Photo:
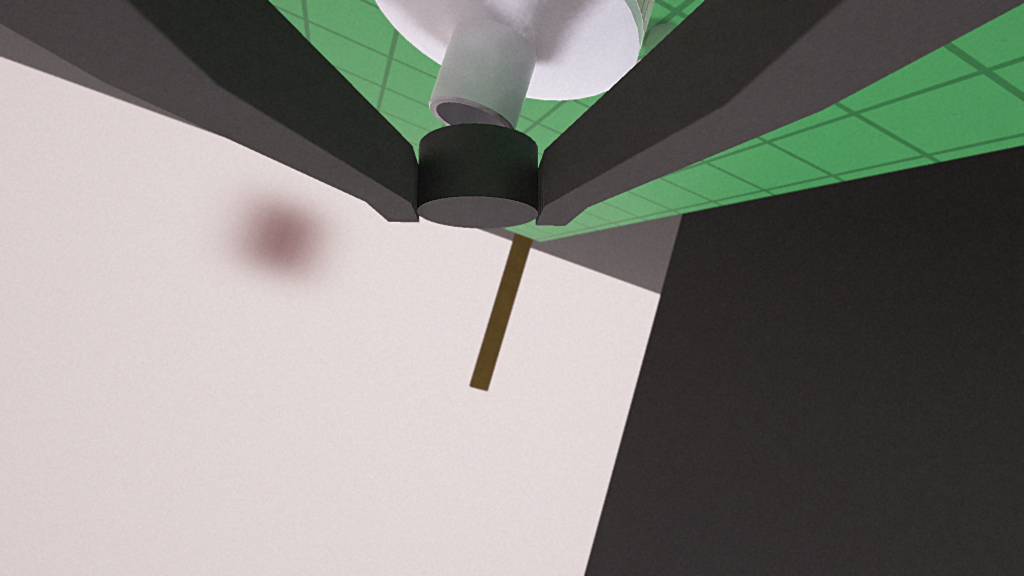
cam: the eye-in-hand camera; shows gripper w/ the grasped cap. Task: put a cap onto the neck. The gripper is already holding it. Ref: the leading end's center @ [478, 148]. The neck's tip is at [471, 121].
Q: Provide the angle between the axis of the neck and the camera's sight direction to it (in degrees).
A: 69.4 deg
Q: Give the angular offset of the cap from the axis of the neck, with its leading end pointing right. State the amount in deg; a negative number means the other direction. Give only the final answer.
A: -15.6
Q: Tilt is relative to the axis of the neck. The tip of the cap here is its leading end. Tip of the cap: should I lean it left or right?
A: Right.
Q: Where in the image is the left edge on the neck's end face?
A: [430, 106]
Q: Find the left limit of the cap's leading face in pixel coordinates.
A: [419, 143]
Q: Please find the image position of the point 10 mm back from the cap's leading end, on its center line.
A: [478, 190]
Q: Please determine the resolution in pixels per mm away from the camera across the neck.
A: 1.6
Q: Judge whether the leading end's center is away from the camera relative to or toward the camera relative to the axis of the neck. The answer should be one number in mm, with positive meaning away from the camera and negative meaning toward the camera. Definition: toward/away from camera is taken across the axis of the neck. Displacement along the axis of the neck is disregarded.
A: -0.8
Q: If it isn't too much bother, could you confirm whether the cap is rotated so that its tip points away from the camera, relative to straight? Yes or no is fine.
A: Yes
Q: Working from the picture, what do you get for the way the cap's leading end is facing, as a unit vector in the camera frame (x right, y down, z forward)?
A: [0.01, -0.99, 0.12]
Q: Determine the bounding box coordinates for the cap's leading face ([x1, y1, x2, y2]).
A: [419, 122, 538, 169]
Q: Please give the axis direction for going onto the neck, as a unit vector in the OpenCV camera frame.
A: [0.29, -0.95, 0.09]
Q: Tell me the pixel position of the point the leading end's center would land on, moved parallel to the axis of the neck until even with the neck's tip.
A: [486, 125]
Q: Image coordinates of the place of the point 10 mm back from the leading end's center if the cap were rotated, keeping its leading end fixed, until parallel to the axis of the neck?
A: [466, 188]
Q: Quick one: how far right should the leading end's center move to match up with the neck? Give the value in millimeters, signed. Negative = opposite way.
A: -3.6
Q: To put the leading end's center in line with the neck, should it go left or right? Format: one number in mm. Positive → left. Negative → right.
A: +3.6
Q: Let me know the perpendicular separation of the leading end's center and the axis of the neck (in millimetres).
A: 3.6 mm
